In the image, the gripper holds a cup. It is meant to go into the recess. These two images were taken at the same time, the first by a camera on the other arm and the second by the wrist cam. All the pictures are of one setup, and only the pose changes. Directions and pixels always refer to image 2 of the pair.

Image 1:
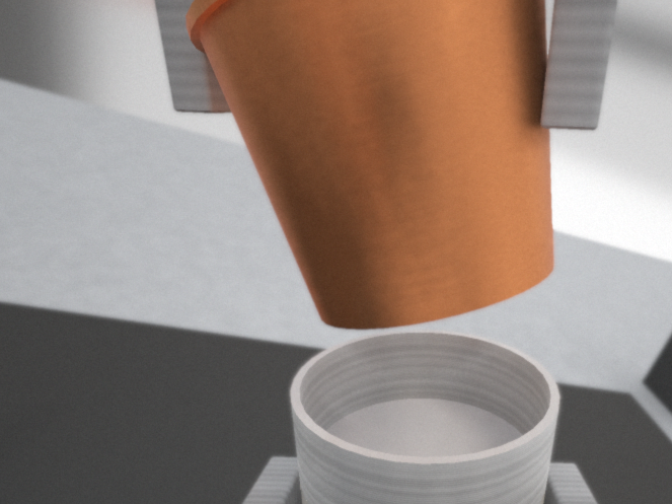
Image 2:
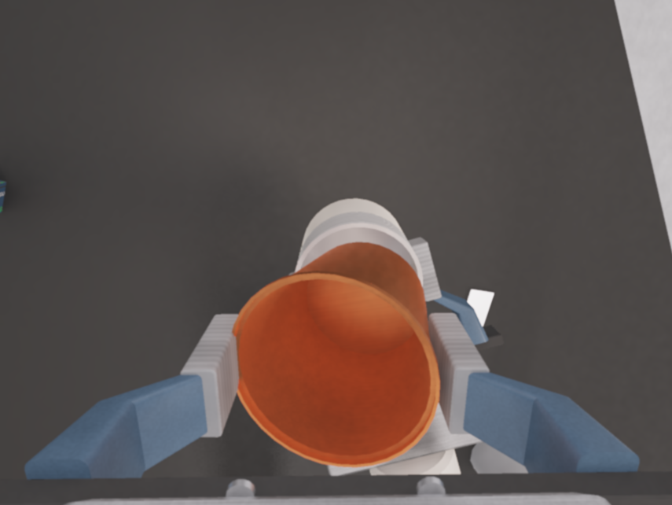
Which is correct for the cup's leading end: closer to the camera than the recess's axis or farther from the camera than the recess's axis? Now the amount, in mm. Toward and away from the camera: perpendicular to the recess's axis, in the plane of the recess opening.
closer, 2.9 mm
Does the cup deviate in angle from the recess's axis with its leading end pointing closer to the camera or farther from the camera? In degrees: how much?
farther, 3.0°
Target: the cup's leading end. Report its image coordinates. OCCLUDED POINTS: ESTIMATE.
[363, 300]
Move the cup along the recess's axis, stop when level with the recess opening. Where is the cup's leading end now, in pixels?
[360, 279]
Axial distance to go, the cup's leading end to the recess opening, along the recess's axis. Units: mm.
22.5 mm

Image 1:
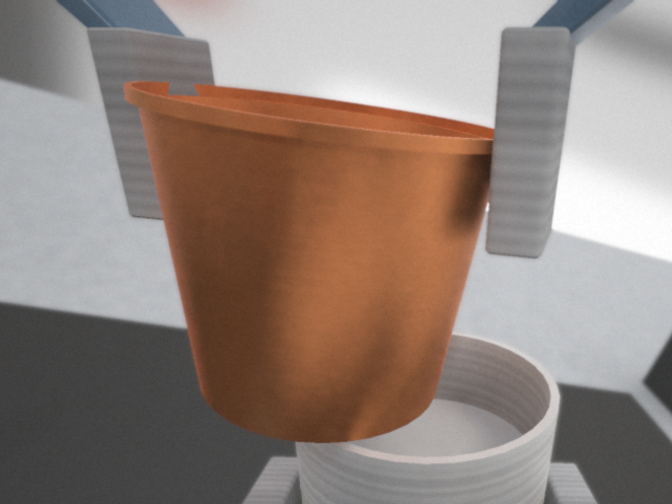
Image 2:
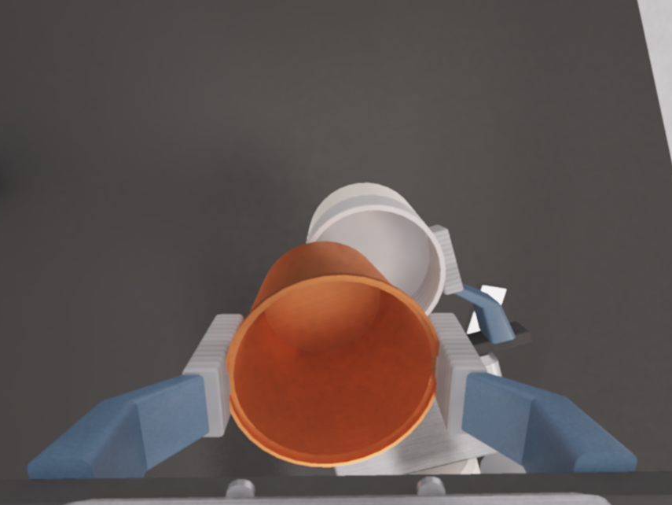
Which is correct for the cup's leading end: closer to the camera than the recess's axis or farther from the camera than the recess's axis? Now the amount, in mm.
farther, 7.5 mm
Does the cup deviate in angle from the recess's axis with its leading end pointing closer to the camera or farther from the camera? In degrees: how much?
0.0°
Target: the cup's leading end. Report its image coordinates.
[322, 299]
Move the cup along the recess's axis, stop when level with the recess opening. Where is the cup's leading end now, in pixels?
[322, 296]
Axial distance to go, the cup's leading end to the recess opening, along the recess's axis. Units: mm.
3.0 mm

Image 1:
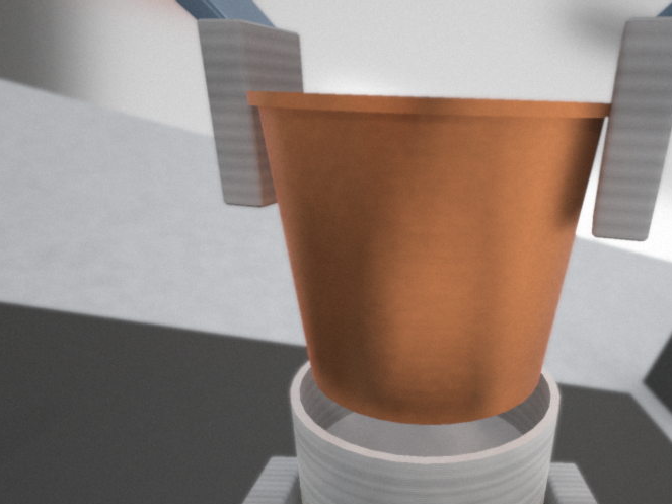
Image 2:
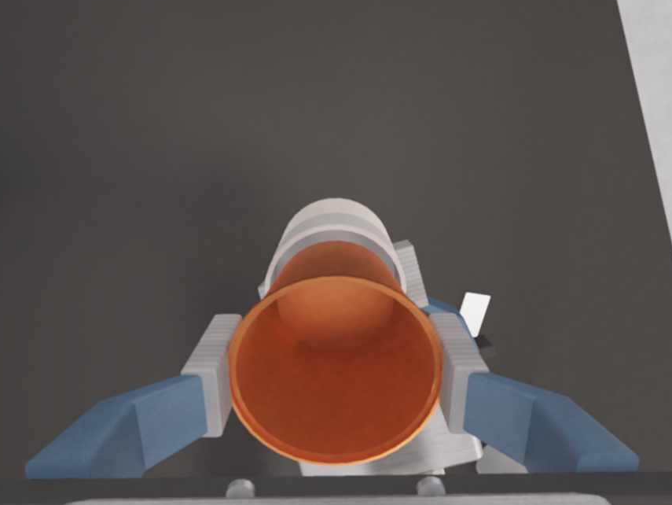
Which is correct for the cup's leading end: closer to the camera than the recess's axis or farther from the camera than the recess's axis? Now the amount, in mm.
0.0 mm
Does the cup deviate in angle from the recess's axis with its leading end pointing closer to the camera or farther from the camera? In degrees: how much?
0.0°
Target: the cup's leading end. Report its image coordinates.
[335, 298]
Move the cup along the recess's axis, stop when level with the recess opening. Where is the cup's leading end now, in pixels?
[335, 293]
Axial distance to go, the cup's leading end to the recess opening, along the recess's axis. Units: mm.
5.0 mm
